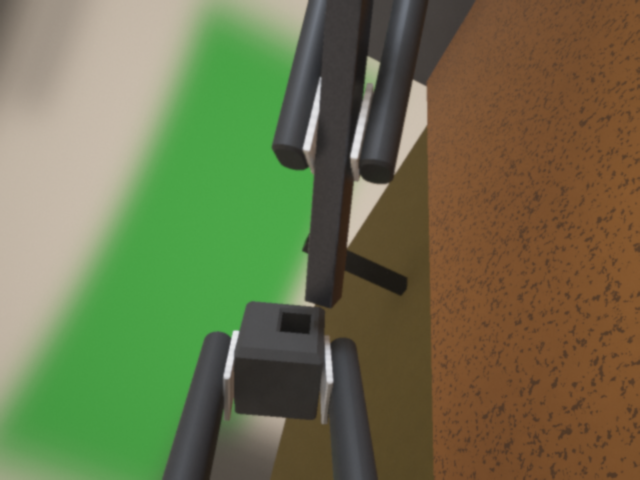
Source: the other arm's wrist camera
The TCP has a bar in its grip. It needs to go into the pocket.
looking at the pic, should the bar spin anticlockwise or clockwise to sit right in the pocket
anticlockwise
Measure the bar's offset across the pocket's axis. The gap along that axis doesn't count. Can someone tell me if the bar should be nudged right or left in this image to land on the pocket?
It should be nudged left.
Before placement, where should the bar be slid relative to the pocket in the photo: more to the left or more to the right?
It should be slid more to the left.
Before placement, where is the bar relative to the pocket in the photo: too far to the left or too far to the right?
It's too far to the right.
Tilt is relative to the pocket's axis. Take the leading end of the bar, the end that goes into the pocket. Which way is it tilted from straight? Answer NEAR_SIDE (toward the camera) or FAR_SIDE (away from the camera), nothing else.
NEAR_SIDE
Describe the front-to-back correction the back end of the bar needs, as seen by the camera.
Leaning toward the camera
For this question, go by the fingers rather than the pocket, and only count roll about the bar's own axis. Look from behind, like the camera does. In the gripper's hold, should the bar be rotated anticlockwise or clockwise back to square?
It should be rotated anticlockwise by 12 degrees.
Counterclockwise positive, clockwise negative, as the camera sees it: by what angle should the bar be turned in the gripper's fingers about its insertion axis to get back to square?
12°
